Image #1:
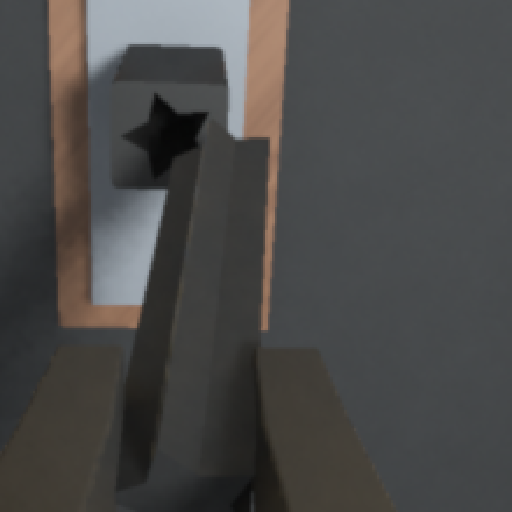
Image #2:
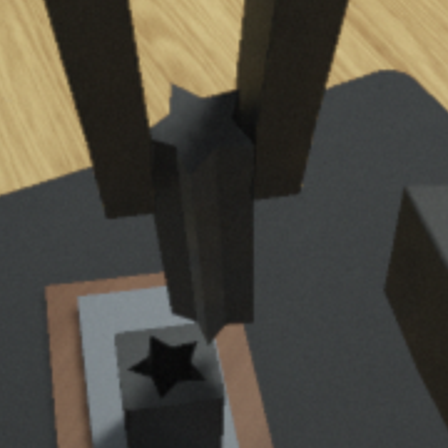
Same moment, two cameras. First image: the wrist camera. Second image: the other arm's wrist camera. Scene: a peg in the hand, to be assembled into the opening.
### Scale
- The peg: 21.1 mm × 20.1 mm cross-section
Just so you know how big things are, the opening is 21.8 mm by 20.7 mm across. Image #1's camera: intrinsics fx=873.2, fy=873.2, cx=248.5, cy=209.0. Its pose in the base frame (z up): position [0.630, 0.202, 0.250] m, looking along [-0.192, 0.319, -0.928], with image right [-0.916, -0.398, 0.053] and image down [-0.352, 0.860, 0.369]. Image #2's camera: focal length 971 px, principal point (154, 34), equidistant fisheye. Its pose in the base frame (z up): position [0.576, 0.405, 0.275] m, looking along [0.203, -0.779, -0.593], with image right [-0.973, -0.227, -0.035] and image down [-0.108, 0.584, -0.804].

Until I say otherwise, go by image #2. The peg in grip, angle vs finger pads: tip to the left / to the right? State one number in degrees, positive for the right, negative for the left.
5
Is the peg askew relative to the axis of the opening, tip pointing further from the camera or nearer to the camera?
further
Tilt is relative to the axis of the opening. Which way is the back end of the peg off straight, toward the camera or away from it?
Toward the camera, by 14°.
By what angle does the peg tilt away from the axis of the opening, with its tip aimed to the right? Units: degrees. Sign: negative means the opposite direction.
3
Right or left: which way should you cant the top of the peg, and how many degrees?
Right, 3 degrees
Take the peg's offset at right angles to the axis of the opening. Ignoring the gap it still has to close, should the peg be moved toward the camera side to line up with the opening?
Yes
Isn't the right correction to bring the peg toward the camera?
Yes
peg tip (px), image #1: (226, 161)
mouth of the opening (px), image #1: (169, 137)
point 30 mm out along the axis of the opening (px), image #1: (164, 181)
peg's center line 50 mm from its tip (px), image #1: (206, 323)
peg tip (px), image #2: (213, 306)
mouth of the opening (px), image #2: (168, 364)
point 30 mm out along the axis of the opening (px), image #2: (165, 297)
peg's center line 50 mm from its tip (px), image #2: (206, 214)
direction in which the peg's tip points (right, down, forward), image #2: [0.09, 0.63, 0.77]
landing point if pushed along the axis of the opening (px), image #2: (213, 353)
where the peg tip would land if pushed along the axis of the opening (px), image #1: (223, 132)
